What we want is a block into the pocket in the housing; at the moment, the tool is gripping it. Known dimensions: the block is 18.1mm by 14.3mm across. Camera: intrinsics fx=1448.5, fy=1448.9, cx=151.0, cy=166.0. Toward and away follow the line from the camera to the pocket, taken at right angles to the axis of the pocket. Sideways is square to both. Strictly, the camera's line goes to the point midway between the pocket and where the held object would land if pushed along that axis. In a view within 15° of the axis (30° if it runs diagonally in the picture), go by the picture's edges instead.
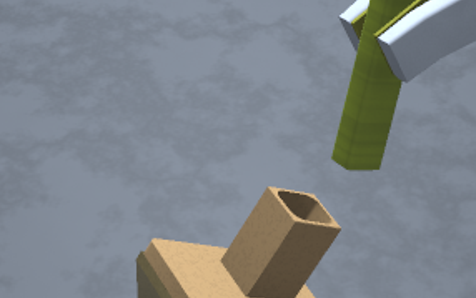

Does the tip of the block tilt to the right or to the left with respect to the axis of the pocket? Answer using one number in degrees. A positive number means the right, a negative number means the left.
18
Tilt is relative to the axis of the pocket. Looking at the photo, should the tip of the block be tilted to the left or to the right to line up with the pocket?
To the left.
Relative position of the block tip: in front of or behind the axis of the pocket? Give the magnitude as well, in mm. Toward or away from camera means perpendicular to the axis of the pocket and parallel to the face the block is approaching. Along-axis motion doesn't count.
2.2 mm in front
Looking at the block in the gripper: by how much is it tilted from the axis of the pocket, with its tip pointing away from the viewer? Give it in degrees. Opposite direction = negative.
-1
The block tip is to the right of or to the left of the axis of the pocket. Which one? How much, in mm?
7.8 mm right
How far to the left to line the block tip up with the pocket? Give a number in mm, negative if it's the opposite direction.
7.8
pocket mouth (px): (305,207)
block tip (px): (355,164)
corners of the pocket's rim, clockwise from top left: (273,189), (313,195), (336,225), (296,219)
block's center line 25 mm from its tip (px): (369,109)
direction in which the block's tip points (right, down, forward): [-0.18, 0.92, 0.35]
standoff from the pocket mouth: 30.2 mm
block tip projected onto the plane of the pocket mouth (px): (319,218)
